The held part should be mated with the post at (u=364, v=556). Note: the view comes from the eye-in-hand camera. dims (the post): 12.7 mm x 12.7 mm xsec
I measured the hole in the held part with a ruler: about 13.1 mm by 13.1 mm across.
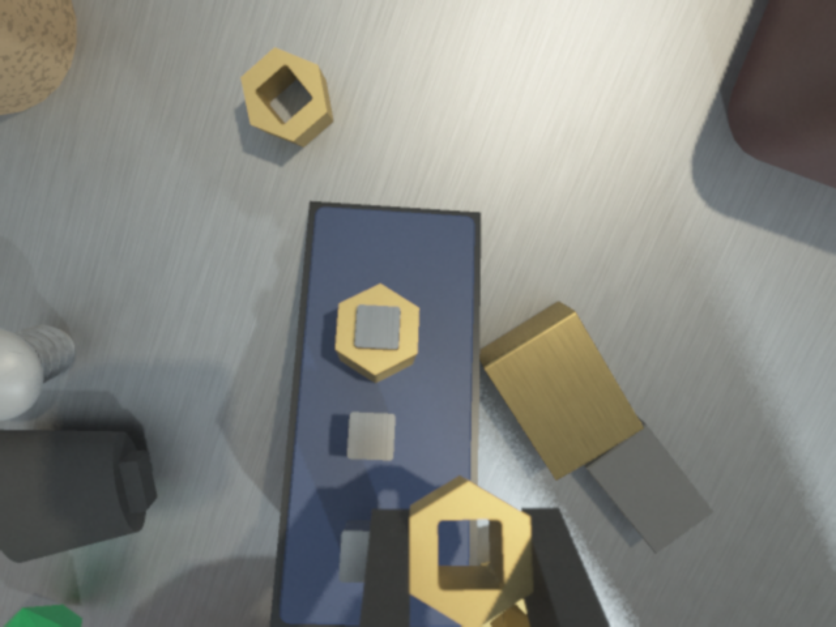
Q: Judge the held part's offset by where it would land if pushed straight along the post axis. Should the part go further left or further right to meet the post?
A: left

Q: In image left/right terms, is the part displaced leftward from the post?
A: No

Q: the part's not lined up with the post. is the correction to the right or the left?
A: to the left

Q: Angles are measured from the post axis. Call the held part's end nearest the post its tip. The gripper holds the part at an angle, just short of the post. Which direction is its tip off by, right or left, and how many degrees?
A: Right, 3 degrees

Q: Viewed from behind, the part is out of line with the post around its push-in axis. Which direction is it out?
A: Counterclockwise

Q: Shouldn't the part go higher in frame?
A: No
